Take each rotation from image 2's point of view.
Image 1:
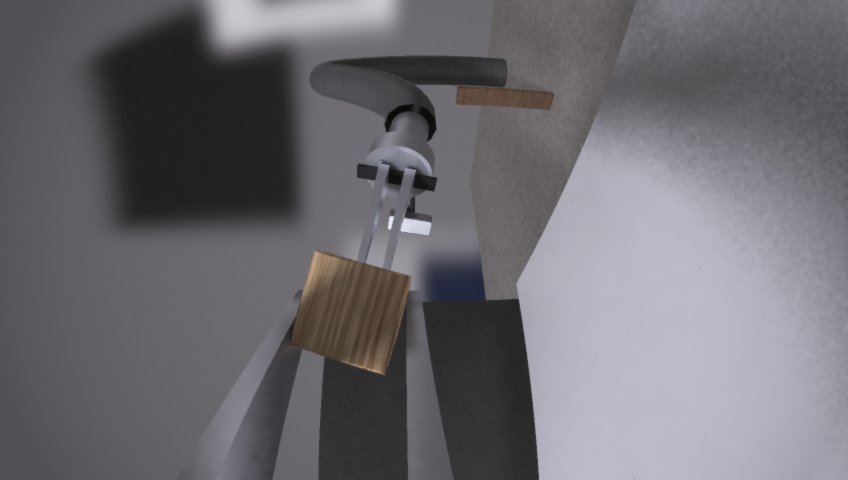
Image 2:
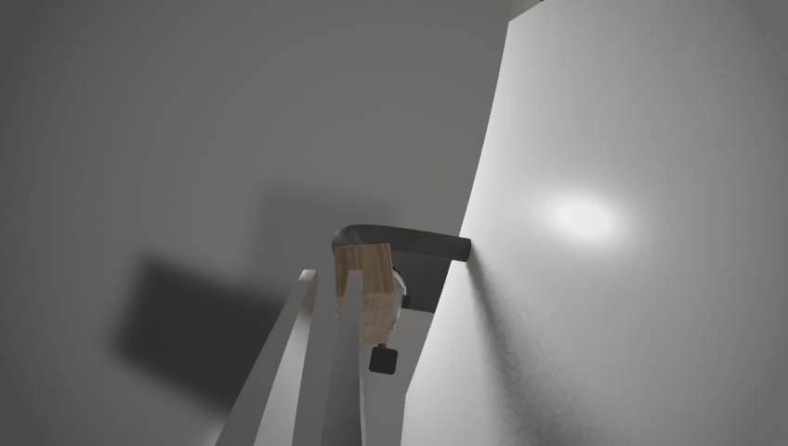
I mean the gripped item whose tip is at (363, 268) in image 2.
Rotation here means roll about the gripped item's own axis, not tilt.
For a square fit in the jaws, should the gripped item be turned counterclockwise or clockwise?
clockwise
